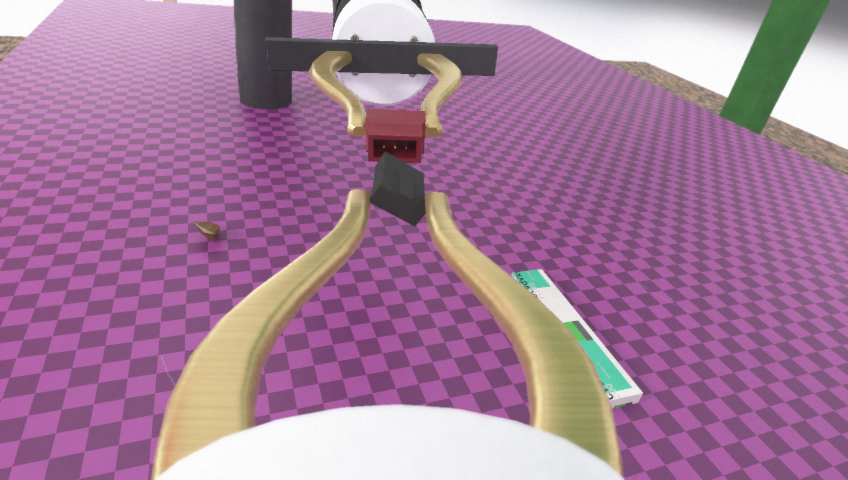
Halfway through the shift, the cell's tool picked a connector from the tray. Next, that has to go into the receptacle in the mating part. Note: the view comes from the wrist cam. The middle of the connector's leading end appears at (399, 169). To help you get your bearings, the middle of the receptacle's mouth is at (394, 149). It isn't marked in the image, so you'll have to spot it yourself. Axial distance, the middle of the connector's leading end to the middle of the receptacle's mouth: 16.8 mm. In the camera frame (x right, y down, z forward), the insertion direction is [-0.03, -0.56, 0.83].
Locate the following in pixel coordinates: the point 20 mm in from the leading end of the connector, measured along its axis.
(398, 200)
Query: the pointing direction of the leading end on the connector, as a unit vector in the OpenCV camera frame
[-0.02, -0.60, 0.80]
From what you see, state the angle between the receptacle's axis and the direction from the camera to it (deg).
23.9°
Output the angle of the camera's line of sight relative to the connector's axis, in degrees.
29.0°
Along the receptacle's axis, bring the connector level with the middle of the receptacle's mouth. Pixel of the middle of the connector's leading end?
(400, 149)
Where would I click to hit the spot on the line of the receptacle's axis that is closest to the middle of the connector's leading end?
(394, 169)
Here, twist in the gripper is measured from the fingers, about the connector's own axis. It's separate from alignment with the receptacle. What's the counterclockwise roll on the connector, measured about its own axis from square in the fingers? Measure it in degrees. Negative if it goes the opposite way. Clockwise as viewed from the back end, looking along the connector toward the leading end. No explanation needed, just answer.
-30.5
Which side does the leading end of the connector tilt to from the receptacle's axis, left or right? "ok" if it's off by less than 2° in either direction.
ok
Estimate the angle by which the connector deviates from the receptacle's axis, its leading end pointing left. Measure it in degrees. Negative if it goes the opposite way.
-0.7
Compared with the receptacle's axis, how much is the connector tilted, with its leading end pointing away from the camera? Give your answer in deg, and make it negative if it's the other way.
-2.8
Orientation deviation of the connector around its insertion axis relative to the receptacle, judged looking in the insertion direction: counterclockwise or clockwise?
clockwise
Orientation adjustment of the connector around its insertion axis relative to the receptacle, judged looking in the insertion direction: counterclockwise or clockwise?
counterclockwise
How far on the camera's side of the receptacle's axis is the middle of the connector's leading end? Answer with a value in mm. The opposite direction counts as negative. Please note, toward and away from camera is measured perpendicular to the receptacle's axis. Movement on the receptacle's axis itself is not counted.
0
